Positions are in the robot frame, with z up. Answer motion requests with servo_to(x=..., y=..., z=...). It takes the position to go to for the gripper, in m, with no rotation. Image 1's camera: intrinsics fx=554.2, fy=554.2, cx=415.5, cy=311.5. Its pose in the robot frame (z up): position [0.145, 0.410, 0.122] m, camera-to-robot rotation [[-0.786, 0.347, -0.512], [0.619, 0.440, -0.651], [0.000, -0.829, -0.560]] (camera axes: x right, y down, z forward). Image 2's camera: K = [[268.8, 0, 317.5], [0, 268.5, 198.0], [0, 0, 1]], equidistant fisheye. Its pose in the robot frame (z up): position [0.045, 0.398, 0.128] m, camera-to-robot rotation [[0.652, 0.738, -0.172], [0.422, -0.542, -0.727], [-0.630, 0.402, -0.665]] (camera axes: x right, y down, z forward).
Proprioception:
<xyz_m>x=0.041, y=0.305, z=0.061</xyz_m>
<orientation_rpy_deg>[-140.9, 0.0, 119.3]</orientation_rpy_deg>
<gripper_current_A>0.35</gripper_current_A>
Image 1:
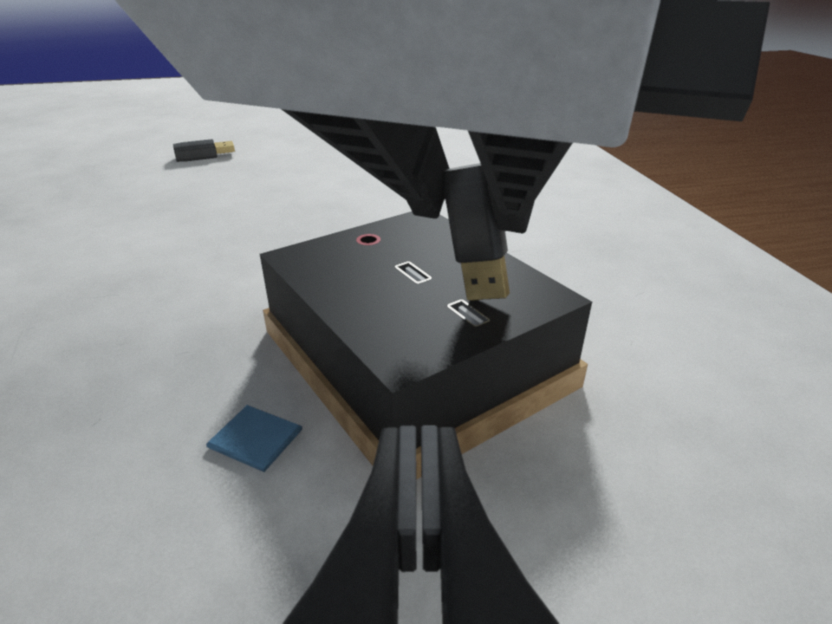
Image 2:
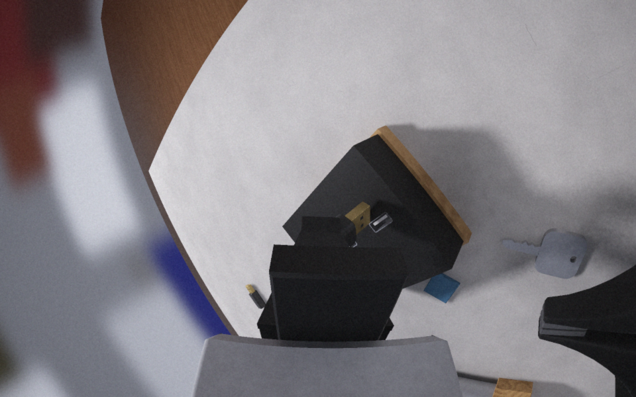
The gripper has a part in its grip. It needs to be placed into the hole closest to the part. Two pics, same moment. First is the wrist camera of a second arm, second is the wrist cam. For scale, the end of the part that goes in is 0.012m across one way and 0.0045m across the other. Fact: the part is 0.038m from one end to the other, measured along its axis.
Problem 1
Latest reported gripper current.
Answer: 0.35 A
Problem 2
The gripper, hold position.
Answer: servo_to(x=0.041, y=0.305, z=0.061)
